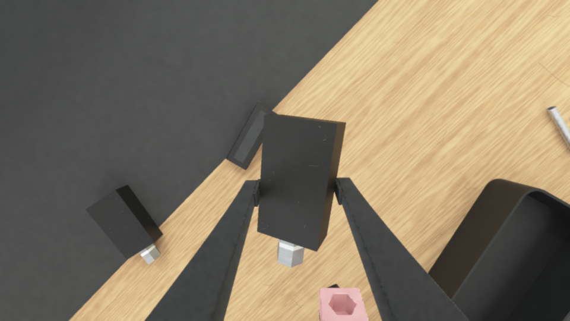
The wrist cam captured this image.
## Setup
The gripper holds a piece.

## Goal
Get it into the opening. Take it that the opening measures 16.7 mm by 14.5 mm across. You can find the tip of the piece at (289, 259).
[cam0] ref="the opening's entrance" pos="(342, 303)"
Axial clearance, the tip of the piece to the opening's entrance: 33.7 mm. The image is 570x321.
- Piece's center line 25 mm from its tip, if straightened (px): (287, 221)
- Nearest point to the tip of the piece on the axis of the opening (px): (344, 258)
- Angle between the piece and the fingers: 98 degrees
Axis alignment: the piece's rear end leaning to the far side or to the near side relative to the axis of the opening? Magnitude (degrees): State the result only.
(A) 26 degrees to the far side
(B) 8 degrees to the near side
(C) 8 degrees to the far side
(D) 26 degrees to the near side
C
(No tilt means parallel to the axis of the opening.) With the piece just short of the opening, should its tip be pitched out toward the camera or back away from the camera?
Back away from the camera
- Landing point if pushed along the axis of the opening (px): (291, 302)
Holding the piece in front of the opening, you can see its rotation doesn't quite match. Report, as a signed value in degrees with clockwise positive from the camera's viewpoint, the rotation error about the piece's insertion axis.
+23 degrees
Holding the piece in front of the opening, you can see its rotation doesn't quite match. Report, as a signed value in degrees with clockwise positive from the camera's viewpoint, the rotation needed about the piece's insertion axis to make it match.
-23 degrees
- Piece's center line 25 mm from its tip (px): (294, 218)
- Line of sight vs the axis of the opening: 41 degrees
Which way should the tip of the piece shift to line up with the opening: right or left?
Right
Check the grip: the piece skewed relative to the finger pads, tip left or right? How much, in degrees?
Left, 8 degrees
